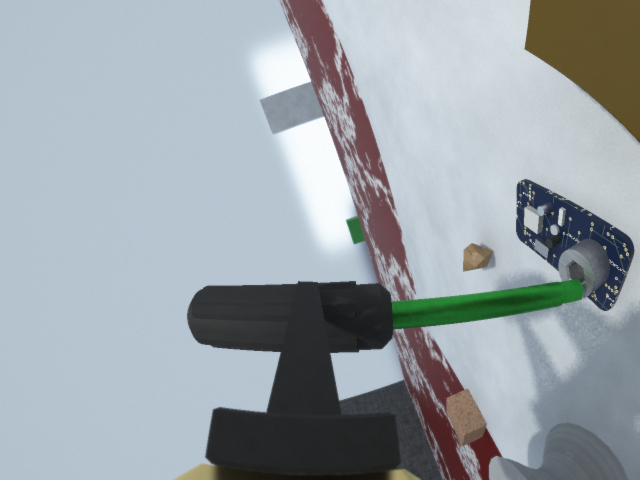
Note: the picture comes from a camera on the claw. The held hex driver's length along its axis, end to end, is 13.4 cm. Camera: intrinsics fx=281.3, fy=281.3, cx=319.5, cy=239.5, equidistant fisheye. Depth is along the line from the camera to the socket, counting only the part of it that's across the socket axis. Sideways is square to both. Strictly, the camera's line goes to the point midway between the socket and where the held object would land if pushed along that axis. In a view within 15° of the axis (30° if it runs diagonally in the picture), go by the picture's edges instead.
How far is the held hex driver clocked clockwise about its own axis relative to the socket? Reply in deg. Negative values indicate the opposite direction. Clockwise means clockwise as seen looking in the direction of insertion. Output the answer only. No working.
9
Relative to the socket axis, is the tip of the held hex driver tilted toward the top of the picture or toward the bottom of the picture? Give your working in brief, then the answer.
Tip at [577, 289]
50 mm back along its center line: [452, 309]
If it were straight, that would be at [463, 356]
The difference has a component of 47.1 px toward the top of the picture
At about 3.26 px/mm, that's 47.1 / 3.26 = 14.4 mm
Its rear end leans asin(14.4 / 50) = 17° that way, so its tip points toward the bottom of the picture
Final answer: Down
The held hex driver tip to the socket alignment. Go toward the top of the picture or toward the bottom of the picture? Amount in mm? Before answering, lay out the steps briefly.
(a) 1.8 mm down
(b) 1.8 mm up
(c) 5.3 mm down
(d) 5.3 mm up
Tip at [577, 289], socket at [575, 274]
Gap along the axis ≈ 2.5 mm
Pushed straight in, it lands at [581, 287]
Its miss has a component of 14.2 px toward the bottom of the picture
Scale that way ≈ 2.7 px/mm
Offset = 14.2 / 2.7 = 5.3 mm
Final answer: d
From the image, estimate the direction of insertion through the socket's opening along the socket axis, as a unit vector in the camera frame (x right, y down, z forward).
[0.94, -0.34, -0.05]
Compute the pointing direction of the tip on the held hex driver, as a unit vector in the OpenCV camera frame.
[0.98, -0.07, -0.18]
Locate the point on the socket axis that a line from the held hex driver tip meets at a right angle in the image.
[571, 277]
